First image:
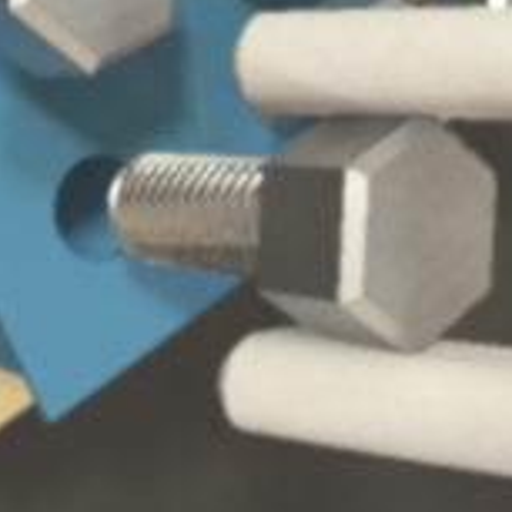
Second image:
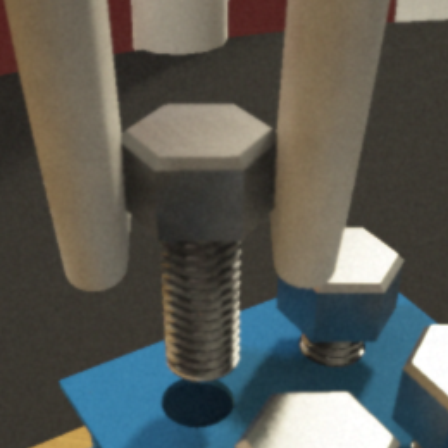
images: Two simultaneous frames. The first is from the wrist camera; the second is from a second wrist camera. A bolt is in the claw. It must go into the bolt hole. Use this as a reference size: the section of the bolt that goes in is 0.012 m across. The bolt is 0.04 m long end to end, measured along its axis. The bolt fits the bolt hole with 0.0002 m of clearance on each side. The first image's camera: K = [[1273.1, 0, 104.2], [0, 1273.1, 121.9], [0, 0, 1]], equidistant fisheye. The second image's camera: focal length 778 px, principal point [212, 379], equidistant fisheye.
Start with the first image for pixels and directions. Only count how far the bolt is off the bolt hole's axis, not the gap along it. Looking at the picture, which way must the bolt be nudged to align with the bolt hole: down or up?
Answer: Down
